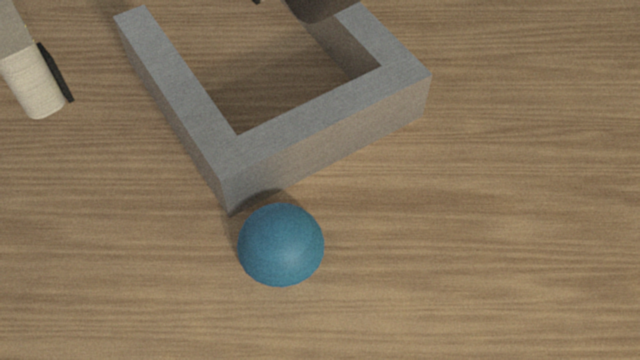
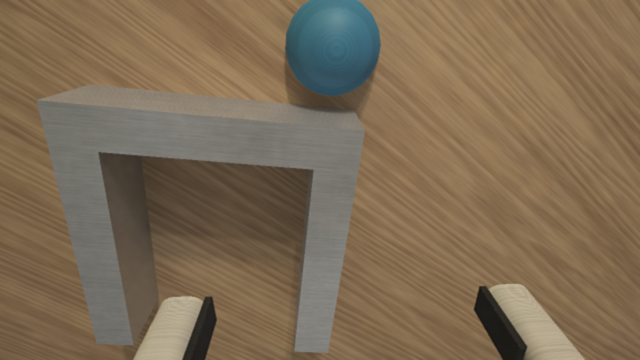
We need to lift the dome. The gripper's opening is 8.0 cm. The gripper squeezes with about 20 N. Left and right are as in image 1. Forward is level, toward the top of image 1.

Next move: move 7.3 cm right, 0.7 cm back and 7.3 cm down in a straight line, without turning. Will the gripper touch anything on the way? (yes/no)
yes
